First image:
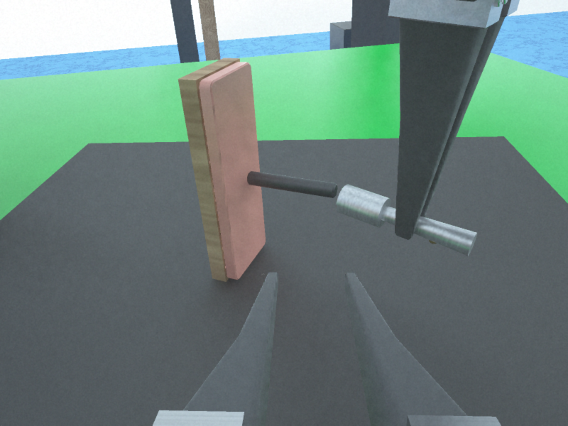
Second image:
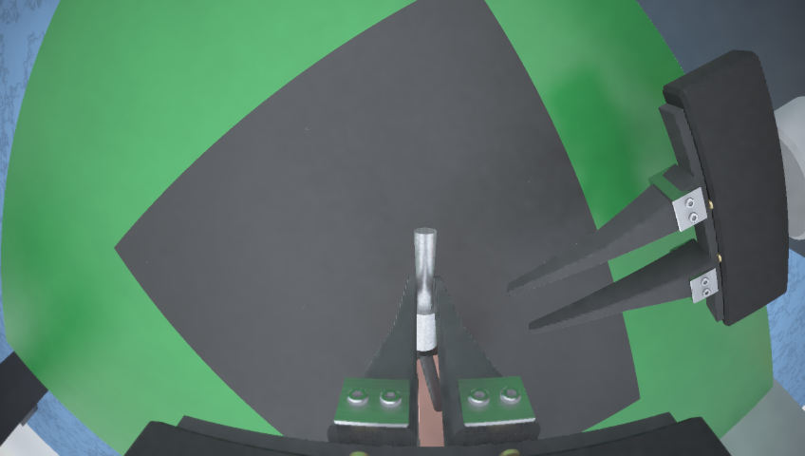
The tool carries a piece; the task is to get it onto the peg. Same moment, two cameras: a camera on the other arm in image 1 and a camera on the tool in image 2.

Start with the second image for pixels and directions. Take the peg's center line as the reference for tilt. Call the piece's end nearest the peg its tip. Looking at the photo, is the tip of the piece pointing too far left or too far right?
It's pointing too far left.
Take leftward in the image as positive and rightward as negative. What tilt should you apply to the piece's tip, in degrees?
-13.3°
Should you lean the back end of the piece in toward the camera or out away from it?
toward
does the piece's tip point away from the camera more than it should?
no
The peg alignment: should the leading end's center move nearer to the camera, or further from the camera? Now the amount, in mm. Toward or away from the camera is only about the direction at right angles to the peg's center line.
nearer, 3.7 mm
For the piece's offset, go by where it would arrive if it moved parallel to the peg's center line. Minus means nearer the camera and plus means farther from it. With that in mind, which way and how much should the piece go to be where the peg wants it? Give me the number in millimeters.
-3.7 mm
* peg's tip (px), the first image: (335, 190)
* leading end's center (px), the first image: (343, 198)
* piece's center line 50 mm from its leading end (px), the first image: (438, 232)
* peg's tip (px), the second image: (424, 352)
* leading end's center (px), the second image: (423, 343)
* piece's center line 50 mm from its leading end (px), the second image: (425, 260)
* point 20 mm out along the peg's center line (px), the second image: (417, 324)
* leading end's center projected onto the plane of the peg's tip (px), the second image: (424, 348)
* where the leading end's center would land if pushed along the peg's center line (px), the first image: (335, 197)
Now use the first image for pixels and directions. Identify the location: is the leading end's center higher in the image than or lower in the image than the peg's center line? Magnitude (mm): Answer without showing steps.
lower, 3.2 mm
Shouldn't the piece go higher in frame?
Yes
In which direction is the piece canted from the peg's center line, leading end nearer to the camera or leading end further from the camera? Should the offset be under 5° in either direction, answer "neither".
further
